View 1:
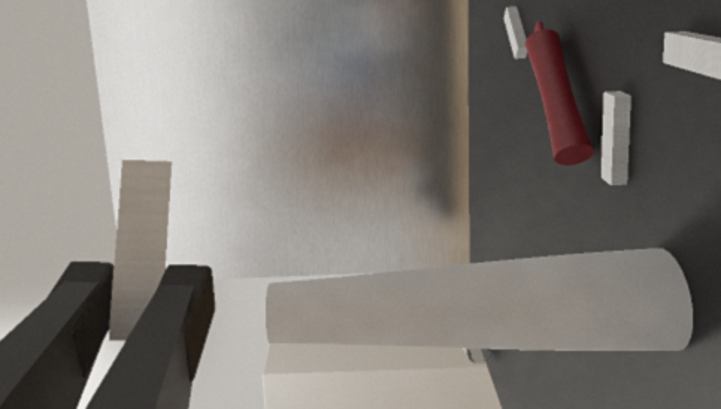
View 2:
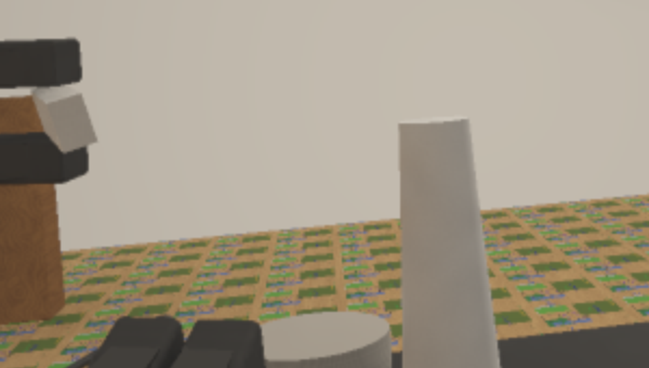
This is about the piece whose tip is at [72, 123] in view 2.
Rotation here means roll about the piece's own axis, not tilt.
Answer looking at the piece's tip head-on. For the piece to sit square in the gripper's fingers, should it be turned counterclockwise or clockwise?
clockwise
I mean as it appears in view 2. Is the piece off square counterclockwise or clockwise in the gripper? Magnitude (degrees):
14° counterclockwise
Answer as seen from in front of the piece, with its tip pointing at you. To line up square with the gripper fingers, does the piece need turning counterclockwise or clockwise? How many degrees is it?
14° clockwise
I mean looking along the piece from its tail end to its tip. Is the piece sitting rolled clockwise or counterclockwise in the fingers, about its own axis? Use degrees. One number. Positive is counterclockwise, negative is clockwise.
-14
